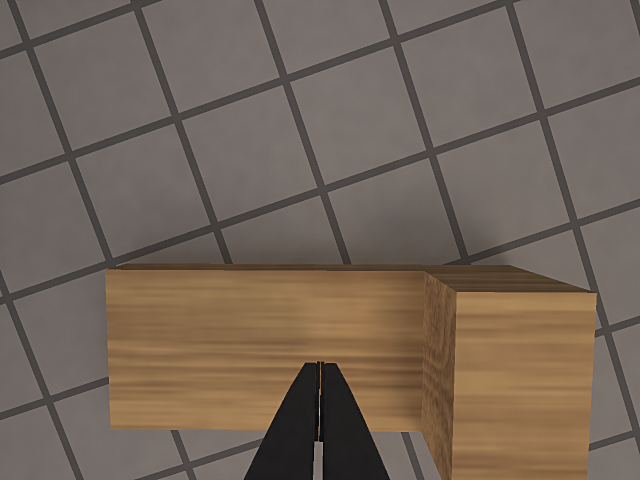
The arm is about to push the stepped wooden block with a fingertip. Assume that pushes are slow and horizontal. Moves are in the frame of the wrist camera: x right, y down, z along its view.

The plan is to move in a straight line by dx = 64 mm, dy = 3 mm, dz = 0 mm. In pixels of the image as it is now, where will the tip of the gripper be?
[531, 384]

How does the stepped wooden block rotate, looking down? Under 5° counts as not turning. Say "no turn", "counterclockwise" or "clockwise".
no turn

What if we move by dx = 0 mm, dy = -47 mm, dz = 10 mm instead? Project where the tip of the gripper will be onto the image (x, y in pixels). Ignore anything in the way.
[320, 222]
